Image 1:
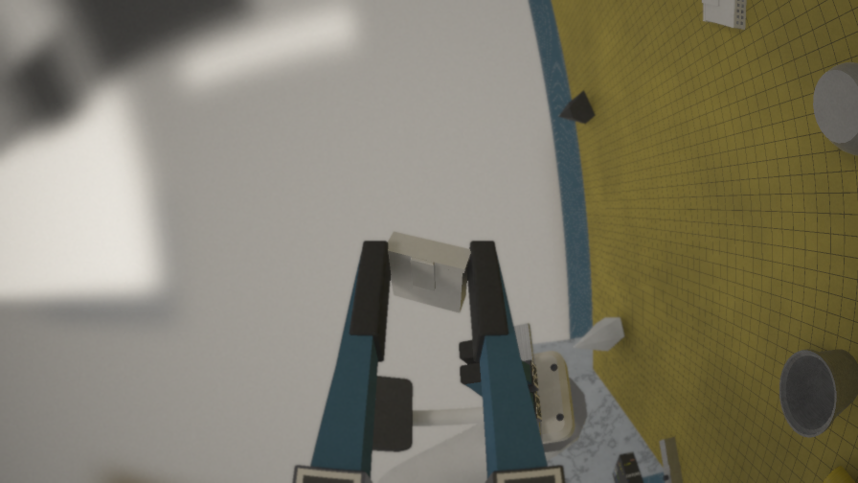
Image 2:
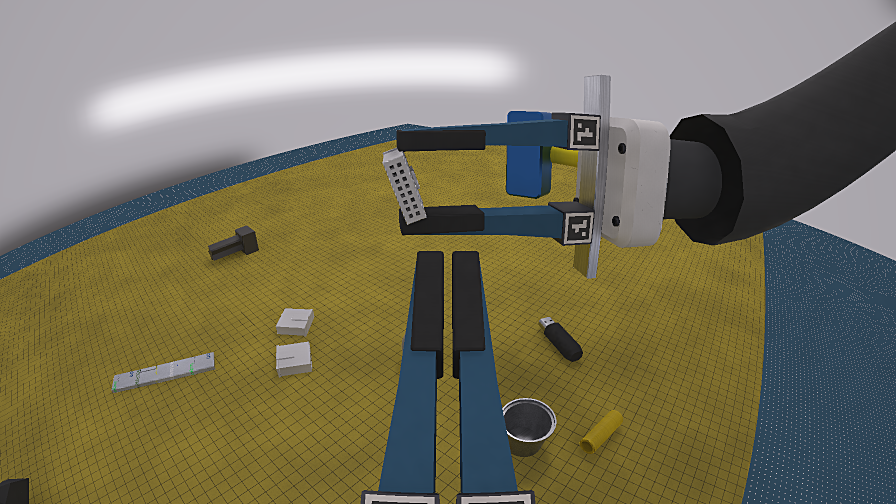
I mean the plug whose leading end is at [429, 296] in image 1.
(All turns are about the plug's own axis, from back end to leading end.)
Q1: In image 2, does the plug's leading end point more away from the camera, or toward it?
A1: toward
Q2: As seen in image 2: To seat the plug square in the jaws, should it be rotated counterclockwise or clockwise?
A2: clockwise
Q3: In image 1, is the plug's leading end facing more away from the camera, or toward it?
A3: away
